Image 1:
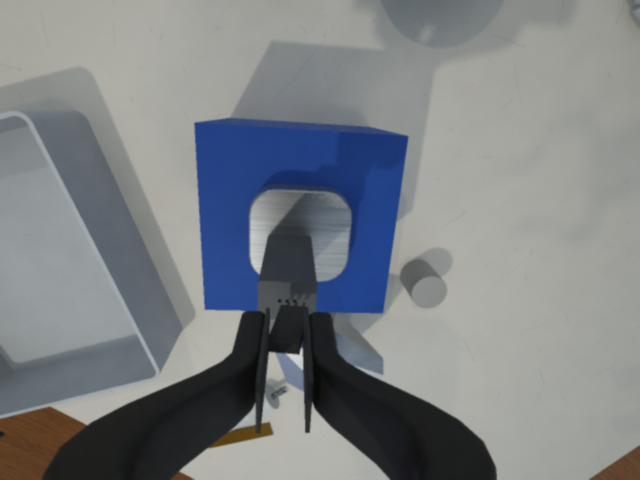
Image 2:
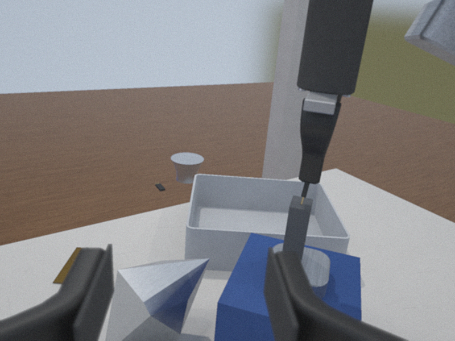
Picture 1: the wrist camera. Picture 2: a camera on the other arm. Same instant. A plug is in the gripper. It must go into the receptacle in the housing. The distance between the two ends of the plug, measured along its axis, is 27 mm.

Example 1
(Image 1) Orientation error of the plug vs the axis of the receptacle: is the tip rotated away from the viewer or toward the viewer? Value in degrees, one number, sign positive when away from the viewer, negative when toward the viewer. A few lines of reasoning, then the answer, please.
If it were straight, the plug would be seen about 30° from end-on
It's seen about 26° from end-on
Its tail end leans 30 - 26 = 4° toward the viewer, so its tip points away from the viewer
Answer: 4

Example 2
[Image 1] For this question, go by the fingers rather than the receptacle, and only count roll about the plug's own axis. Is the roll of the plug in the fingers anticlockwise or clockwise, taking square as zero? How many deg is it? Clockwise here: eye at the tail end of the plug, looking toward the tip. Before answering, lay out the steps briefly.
Across its tip, its midline runs from (287, 302) to (305, 303)
Square in the fingers, that would run from (287, 302) to (305, 303)
So it's rolled about 0°
Answer: 0°

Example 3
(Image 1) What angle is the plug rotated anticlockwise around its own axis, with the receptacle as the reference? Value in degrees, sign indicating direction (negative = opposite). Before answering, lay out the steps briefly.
Across its tip, its midline runs from (287, 302) to (305, 303)
Matched to the receptacle, that would run from (287, 302) to (305, 303)
So it's rolled about 0°
Answer: 0

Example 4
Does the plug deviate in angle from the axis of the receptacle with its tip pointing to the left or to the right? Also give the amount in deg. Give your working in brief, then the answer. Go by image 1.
Tip at (296, 302)
20 mm back along its center line: (287, 333)
If it were straight, that would be at (296, 339)
The difference has a component of 9.4 px to the left
At about 3.58 px/mm, that's 9.4 / 3.58 = 2.6 mm
Its tail end leans asin(2.6 / 20) = 7° that way, so its tip points to the right
Answer: Right, 7°

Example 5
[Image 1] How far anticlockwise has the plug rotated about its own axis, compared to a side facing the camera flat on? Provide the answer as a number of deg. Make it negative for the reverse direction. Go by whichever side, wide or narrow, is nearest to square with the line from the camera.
12
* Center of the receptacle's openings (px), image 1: (287, 301)
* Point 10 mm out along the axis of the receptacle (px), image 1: (286, 317)
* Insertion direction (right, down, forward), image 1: [-0.07, -0.35, 0.94]
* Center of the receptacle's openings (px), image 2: (301, 202)
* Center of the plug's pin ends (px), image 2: (301, 202)
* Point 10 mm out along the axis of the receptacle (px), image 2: (303, 190)
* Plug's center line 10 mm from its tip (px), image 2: (305, 189)
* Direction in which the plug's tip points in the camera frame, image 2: [-0.20, 0.94, 0.28]
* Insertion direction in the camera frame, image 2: [-0.08, 0.92, 0.38]
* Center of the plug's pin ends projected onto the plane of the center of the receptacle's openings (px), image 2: (301, 204)
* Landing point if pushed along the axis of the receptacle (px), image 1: (296, 300)
